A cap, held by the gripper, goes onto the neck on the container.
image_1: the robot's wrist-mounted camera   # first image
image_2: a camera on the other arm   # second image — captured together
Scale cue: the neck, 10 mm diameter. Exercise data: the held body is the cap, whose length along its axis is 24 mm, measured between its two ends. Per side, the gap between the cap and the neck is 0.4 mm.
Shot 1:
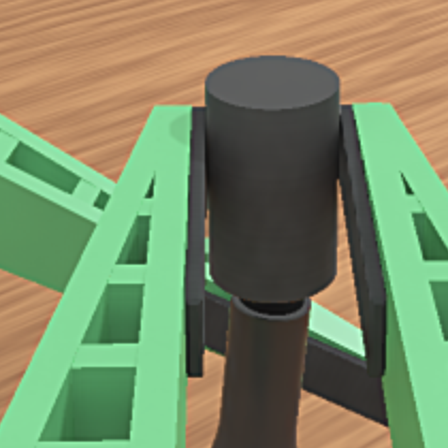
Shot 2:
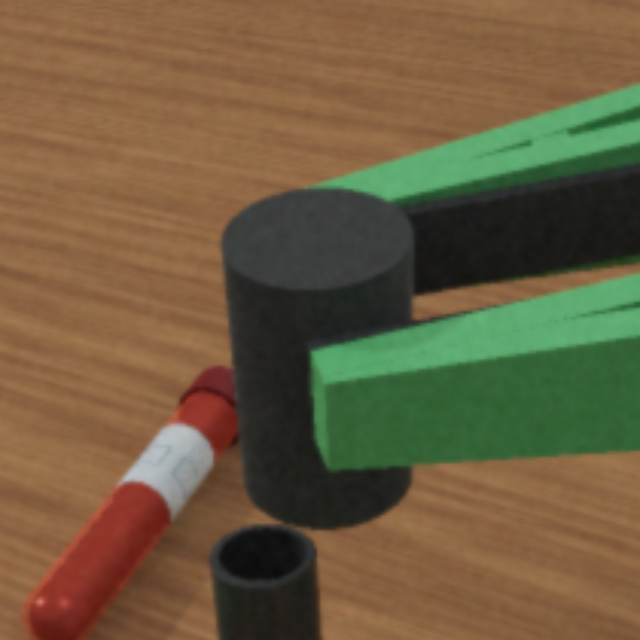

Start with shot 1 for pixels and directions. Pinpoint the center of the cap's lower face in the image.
(272,270)

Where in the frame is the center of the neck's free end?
(271,297)

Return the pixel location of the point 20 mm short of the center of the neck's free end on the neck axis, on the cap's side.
(287,153)

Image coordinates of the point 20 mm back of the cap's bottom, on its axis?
(272,117)

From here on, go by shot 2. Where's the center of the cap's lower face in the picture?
(327,476)

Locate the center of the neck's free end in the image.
(262,553)

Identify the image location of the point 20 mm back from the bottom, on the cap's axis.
(318,284)

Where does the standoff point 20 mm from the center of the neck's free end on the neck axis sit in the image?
(245,364)

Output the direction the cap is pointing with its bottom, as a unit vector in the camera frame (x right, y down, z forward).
[0.07, 0.71, 0.70]

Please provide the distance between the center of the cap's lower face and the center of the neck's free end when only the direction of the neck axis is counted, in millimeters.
7.7 mm

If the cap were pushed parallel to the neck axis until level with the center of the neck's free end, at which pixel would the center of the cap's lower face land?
(331,545)

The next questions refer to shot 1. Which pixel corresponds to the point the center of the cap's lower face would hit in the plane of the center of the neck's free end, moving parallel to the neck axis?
(266,325)

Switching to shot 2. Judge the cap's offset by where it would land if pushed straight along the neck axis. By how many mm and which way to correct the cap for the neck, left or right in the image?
6.4 mm left

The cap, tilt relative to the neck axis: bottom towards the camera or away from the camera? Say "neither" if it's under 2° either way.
Away

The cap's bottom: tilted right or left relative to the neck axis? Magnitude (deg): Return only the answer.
0°

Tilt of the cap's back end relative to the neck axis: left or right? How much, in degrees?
0°
